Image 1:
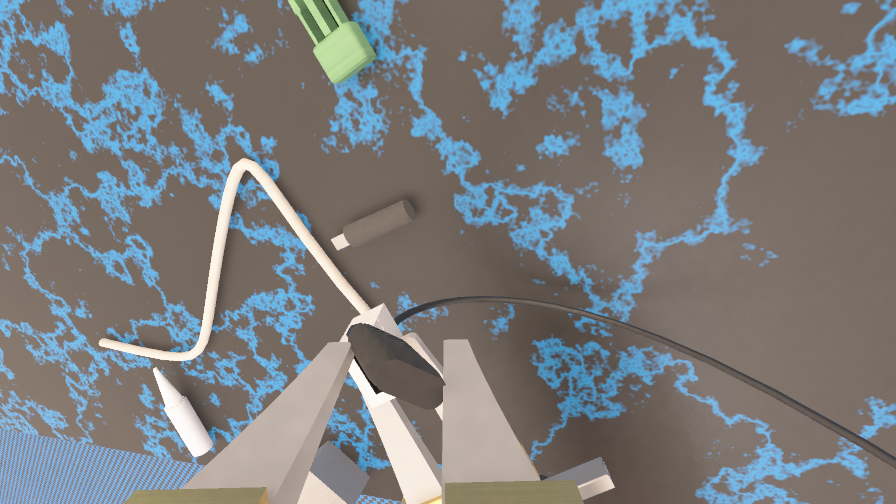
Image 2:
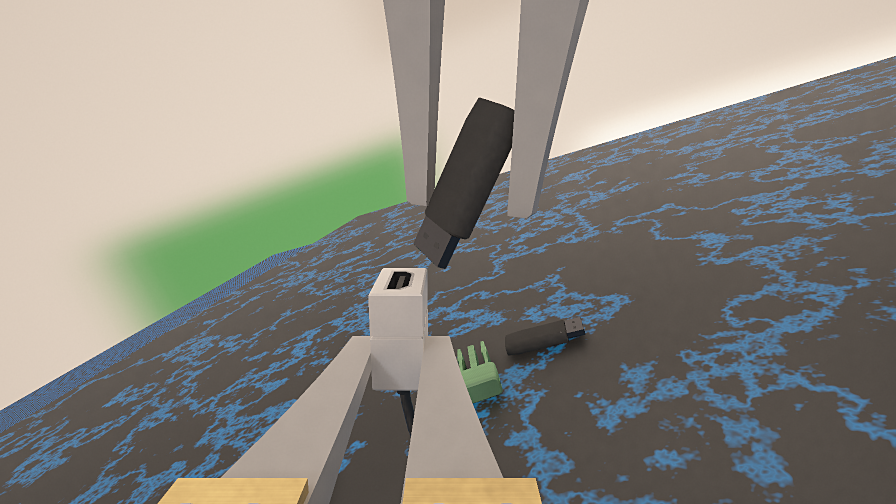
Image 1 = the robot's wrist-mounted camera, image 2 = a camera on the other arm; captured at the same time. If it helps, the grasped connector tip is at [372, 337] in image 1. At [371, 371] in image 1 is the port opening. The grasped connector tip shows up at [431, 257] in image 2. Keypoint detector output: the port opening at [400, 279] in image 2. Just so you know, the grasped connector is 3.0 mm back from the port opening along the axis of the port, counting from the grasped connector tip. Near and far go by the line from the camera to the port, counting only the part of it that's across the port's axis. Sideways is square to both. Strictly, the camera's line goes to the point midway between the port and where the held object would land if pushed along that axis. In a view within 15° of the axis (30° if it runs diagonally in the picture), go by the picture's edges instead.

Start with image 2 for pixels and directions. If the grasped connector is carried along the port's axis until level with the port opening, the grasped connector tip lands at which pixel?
[431, 268]
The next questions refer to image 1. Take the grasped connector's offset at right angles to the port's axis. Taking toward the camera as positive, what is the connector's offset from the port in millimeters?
12.0 mm
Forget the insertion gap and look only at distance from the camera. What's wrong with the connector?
Too close to the camera.
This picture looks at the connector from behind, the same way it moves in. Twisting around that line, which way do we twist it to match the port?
Clockwise.
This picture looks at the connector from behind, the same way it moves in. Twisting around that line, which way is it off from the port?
Counterclockwise.
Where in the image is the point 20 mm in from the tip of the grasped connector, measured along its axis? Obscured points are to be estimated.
[388, 356]
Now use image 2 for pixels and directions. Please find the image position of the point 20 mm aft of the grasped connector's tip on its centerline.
[463, 187]
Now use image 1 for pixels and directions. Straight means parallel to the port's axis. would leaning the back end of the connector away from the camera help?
yes
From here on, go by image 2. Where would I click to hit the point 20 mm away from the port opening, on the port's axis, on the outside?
[398, 197]
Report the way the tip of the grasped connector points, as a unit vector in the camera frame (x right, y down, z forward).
[-0.41, 0.88, 0.22]
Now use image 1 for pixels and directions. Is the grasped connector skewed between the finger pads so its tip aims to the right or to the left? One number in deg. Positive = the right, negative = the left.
-19
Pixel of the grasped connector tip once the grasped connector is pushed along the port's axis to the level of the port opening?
[374, 332]
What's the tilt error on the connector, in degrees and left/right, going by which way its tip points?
16° left
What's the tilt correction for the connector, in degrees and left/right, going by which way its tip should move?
16° right
